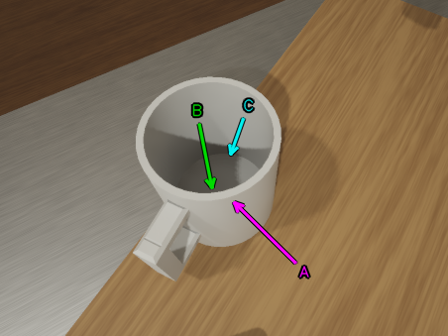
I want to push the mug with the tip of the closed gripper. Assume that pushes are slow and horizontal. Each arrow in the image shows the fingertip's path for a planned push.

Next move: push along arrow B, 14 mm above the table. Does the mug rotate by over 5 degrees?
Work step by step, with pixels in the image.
The push goes from (199, 124) to (211, 187).
In the image, it goes mostly down.
The center of mass is at (212, 183). Projected to the push's height, it's at (216, 196).
The push's line passes through the center of mass.
Pushing down, through the center of mass, slides it with almost no turn.
Answer: No
